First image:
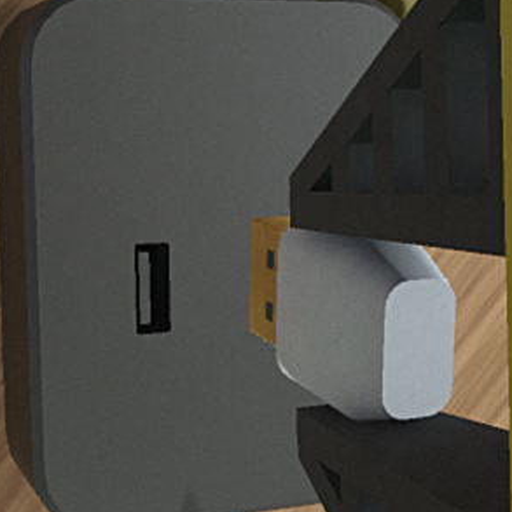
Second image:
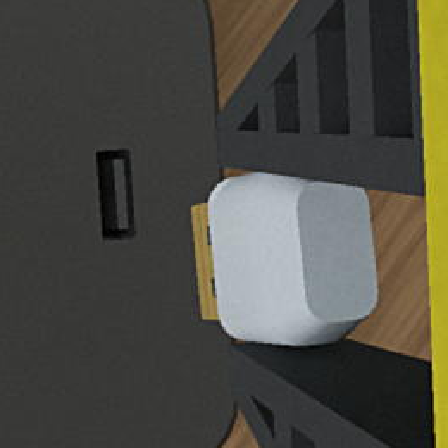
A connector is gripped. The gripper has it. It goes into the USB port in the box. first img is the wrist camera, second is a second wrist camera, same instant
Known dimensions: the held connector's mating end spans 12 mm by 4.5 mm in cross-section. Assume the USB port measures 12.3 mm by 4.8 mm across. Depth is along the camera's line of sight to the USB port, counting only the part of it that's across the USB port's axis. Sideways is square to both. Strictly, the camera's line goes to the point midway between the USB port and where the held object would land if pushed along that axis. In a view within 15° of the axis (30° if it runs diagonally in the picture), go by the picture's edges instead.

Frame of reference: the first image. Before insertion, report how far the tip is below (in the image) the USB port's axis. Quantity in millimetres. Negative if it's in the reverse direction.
-7
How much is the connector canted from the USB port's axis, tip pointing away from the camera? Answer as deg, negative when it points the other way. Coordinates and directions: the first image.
-3
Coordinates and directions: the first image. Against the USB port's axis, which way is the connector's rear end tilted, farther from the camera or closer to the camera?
farther
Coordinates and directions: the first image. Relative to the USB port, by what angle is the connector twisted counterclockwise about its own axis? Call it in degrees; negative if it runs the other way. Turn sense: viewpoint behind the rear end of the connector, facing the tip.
0
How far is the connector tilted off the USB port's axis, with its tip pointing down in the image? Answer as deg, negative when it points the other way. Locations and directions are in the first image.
-4
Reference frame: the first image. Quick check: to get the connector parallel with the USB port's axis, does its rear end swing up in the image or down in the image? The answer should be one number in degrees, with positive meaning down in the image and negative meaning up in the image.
-4
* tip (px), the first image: (269, 272)
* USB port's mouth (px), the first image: (152, 288)
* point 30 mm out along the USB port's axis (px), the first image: (227, 322)
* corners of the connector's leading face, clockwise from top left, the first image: (249, 217), (290, 215), (287, 327), (247, 330)
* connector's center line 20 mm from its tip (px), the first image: (354, 316)
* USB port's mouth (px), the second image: (116, 194)
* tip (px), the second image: (215, 260)
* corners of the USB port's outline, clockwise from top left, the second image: (95, 150), (129, 148), (136, 237), (102, 241)
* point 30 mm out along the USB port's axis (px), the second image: (186, 195)
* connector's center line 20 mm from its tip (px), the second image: (284, 254)
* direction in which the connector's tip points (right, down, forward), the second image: [-0.35, 0.09, 0.93]
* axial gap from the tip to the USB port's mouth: 41 mm
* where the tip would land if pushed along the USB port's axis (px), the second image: (113, 245)
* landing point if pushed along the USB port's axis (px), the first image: (158, 237)
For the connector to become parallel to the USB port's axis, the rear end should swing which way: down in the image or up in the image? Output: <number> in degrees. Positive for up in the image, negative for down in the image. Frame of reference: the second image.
-4
